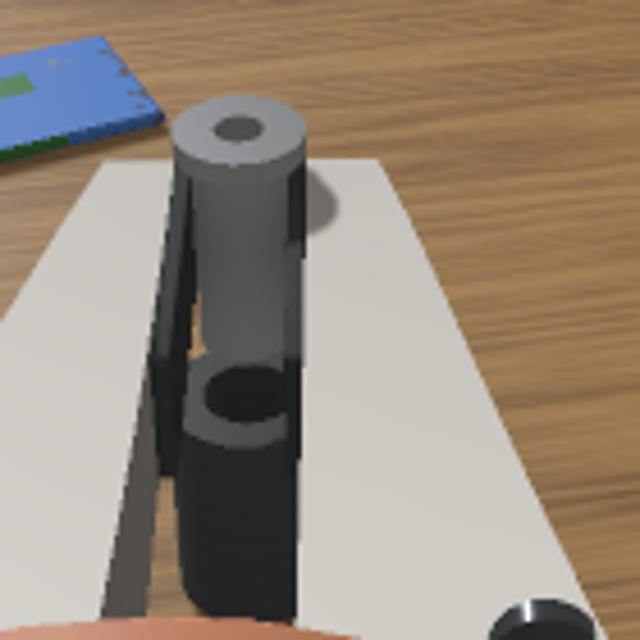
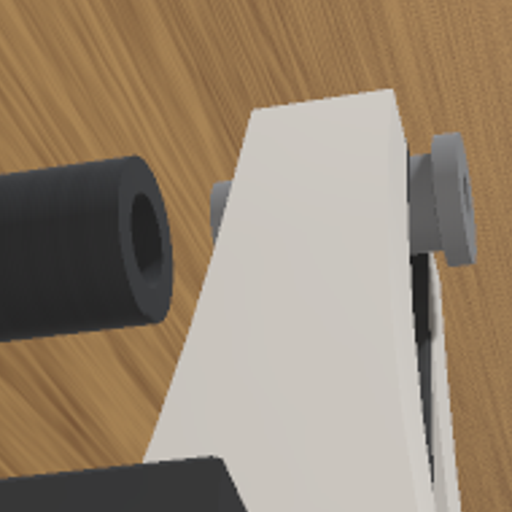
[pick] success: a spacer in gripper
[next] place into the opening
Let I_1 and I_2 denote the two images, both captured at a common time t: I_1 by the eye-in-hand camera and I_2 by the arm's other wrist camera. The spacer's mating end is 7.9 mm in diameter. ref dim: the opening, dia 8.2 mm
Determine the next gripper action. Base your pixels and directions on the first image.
It's lined up and straight, so push it straight in.
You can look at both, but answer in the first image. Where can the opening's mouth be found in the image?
(249, 393)
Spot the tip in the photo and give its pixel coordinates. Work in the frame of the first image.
(246, 332)
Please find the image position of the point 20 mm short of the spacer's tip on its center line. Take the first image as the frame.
(239, 133)
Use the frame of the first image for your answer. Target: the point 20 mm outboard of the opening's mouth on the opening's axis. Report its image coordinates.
(241, 203)
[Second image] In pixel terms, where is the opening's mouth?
(147, 239)
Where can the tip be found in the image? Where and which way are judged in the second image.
(223, 229)
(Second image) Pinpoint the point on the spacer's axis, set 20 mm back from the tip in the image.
(461, 198)
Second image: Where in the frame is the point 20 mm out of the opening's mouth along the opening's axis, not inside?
(380, 209)
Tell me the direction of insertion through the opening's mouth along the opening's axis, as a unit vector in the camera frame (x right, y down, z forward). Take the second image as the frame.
[-0.97, 0.11, 0.21]
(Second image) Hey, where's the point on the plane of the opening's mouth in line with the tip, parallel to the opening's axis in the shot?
(147, 239)
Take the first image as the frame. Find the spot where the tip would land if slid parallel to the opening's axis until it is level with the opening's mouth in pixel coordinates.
(249, 393)
